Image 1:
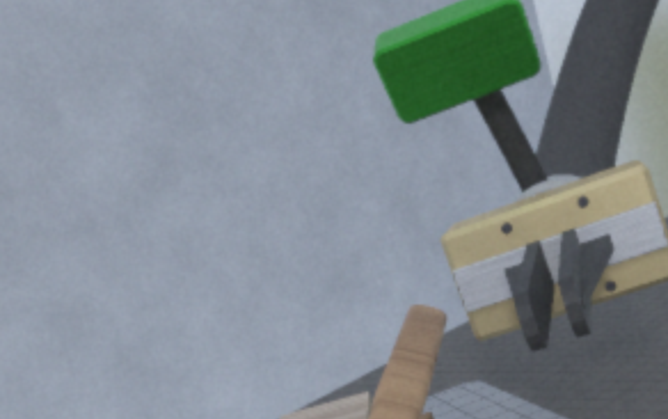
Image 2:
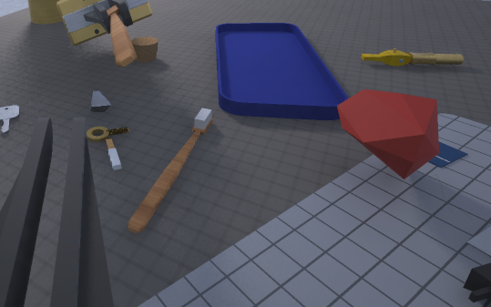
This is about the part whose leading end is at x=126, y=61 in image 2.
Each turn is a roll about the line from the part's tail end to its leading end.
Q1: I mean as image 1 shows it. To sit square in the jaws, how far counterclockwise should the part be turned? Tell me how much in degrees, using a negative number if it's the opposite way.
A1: 12
